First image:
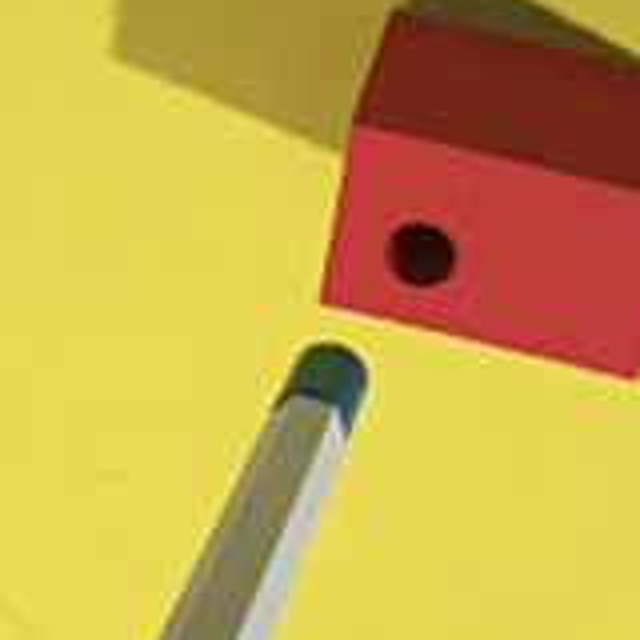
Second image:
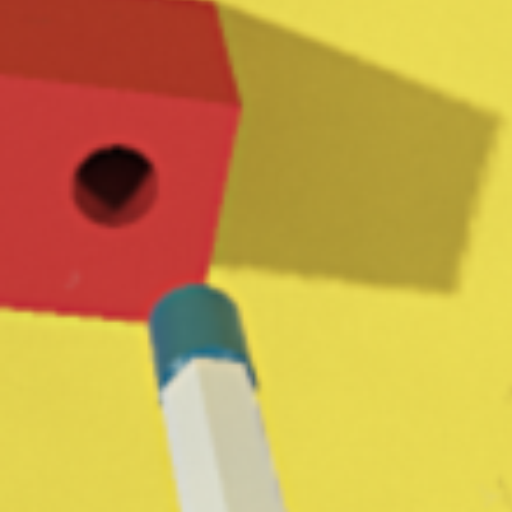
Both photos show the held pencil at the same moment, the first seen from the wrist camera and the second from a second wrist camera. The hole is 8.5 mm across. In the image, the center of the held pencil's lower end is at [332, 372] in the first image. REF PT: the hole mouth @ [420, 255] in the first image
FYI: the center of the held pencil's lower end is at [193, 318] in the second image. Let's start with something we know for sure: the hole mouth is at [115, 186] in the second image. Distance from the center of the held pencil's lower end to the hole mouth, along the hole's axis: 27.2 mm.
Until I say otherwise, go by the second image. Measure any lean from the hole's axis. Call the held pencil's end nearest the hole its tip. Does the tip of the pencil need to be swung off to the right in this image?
Yes.
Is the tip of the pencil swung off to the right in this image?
No.
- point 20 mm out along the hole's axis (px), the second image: [120, 272]
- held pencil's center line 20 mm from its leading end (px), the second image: [223, 460]
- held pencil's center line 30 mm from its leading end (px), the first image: [258, 540]
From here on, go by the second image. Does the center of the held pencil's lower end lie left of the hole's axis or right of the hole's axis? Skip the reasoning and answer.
right
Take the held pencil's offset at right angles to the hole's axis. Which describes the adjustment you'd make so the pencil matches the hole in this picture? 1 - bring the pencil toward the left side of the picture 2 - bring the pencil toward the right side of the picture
1
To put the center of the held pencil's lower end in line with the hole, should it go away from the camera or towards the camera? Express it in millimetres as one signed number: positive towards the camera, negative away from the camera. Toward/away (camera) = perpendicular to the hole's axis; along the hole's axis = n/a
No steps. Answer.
1.7
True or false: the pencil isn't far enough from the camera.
False
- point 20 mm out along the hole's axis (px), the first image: [399, 349]
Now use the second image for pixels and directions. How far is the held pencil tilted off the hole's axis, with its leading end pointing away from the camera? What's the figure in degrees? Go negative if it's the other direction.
-5.6
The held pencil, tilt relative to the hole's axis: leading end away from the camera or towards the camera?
towards
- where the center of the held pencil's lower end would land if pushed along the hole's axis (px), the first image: [370, 242]
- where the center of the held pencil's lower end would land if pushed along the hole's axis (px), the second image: [175, 195]
